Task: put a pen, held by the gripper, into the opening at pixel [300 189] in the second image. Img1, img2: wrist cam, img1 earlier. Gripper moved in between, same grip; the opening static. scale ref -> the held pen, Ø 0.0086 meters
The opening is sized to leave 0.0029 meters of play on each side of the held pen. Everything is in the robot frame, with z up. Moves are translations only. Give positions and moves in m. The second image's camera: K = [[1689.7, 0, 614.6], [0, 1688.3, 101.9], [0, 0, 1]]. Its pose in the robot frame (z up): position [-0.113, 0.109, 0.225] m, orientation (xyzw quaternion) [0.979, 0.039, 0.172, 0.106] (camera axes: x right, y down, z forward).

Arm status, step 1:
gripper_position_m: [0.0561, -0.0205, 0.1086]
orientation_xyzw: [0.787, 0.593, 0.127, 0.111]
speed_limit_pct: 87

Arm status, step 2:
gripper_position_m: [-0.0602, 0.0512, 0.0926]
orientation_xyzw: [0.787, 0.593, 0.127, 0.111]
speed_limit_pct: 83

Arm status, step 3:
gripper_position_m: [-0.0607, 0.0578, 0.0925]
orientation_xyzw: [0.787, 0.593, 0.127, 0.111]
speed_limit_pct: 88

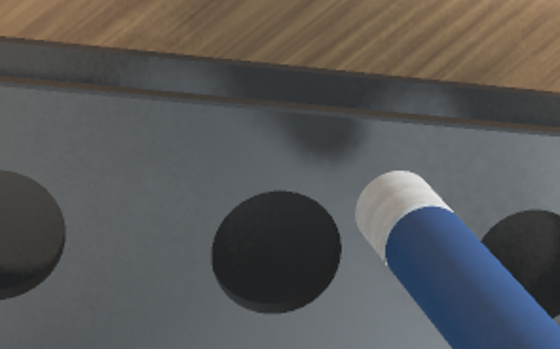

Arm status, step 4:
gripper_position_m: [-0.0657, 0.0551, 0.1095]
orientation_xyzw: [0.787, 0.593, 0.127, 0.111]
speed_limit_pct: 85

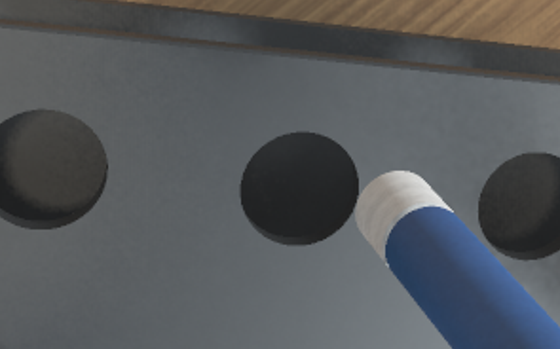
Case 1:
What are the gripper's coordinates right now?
[-0.0657, 0.0551, 0.1095]
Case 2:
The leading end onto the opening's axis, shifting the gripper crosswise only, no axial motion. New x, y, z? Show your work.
Now at [-0.0657, 0.0551, 0.1095]
Move by [-0.0049, -0.0061, 0.0000]
x: -0.0657 - 0.0049 = -0.0706
y: 0.0551 - 0.0061 = 0.0490
z: 0.1095 + 0.0000 = 0.1095
Answer: [-0.0706, 0.0490, 0.1095]
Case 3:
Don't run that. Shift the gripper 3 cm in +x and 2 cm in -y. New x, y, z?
[-0.0357, 0.0351, 0.1095]
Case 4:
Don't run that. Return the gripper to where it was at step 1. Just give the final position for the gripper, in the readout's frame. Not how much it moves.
[0.0561, -0.0205, 0.1086]
